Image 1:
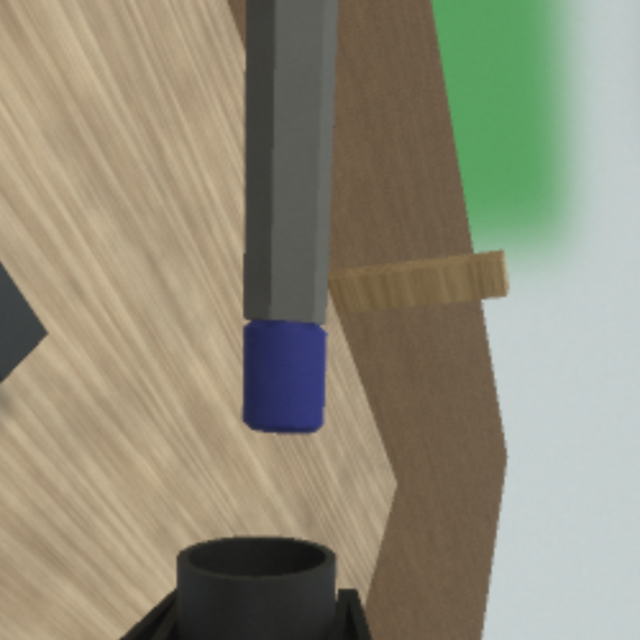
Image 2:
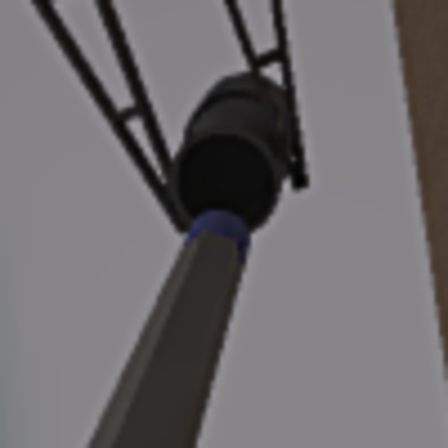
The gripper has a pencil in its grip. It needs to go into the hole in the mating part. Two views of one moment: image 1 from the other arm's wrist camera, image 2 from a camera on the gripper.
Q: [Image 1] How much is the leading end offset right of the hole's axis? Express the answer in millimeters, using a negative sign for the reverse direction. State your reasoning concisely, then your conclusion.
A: Leading end at [283, 429], hole at [258, 555]
Gap along the axis ≈ 15.7 mm
Pushed straight in, it lands at [282, 544]
Its miss has a component of 23.7 px right
Scale that way ≈ 7.61 px/mm
Offset = 23.7 / 7.61 = 3.1 mm
Answer: 3.1
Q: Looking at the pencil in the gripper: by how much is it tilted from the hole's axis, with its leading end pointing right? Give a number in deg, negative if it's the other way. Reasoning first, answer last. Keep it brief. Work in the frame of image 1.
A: Leading end at [283, 429]
30 mm back along its center line: [288, 181]
If it were straight, that would be at [286, 181]
The difference has a component of 2.7 px right
At about 8.38 px/mm, that's 2.7 / 8.38 = 0.3 mm
Its tail end leans asin(0.3 / 30) = 1° that way, so its leading end points left
Answer: -1
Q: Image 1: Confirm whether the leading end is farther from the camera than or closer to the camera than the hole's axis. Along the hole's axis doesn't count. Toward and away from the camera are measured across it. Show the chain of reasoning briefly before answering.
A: Image 1: leading end at [283, 429], hole at [258, 555]
Image 2: leading end at [219, 240], hole at [225, 183]
Let g be the gap along the axis, d the offset away from image 1's camera, and s the offset to the right in image 1
s ≈ 3.1 mm
In image 1 it looks 16.6 mm out along the axis: 0.96 g + 0.28 d - 0.01 s = 16.6
In image 2 it looks 2.5 mm across the axis (right is positive): 0.8 d - 0.6 s = 2.5
Solving: g = 15.7 mm, d = 5.4 mm
Answer: farther
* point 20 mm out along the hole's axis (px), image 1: [258, 398]
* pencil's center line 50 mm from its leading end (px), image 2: [184, 336]
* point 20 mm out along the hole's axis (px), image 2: [215, 208]
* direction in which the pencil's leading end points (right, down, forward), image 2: [0.04, -0.40, 0.91]
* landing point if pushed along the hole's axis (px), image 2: [226, 218]
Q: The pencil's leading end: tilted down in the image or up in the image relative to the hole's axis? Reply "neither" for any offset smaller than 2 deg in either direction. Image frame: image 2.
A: neither
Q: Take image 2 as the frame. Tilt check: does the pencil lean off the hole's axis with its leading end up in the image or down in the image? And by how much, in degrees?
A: 0 deg
